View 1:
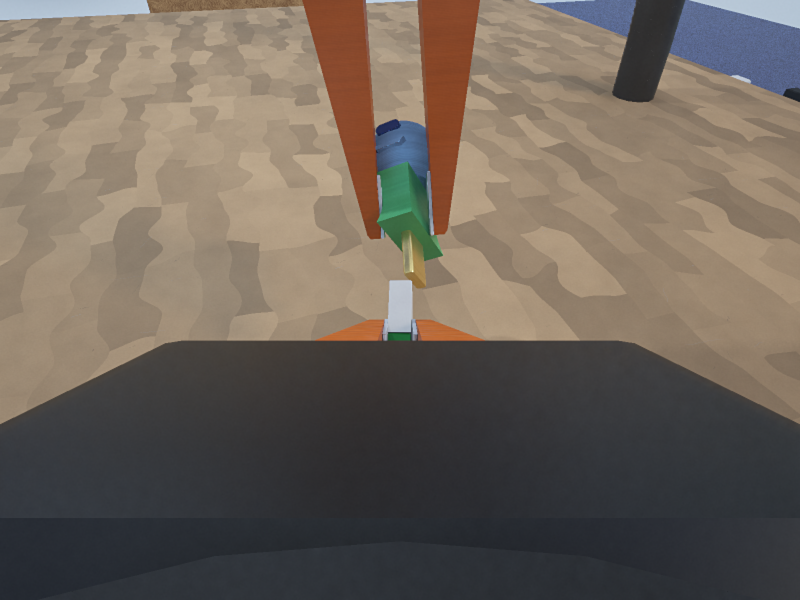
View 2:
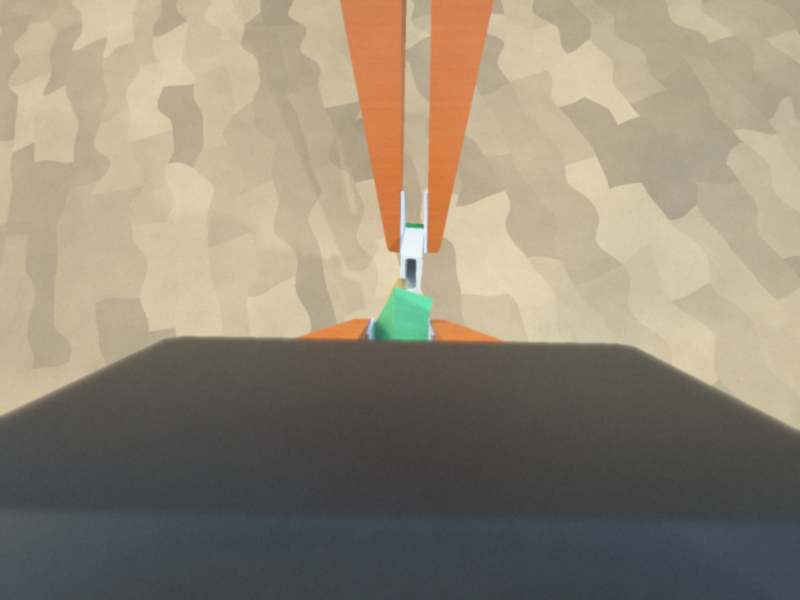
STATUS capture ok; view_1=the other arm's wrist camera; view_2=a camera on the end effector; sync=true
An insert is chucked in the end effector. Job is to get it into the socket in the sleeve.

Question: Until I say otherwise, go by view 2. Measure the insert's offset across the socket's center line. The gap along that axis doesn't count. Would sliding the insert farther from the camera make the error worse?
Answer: Yes
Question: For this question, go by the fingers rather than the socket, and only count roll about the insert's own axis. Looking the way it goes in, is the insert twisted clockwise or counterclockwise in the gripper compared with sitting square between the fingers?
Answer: It's twisted clockwise in the gripper.
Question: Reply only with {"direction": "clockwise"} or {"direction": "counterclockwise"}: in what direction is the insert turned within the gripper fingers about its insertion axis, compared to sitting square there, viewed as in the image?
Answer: {"direction": "clockwise"}
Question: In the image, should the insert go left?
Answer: No
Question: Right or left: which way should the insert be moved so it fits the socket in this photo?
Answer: right
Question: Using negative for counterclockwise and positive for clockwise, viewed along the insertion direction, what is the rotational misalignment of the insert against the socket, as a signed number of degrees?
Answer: +22°
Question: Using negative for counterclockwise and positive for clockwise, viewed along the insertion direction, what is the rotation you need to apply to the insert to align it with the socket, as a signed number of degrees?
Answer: -22°
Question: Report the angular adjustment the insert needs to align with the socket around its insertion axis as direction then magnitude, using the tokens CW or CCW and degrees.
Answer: CCW 22
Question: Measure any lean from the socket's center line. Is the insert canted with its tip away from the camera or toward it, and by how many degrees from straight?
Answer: Tip toward the camera, 2°
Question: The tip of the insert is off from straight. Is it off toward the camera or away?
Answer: toward
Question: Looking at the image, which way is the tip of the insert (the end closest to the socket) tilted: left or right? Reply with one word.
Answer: left
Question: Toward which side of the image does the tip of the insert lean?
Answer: Left
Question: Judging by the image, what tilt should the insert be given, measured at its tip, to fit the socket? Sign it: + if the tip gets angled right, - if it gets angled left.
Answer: 5°
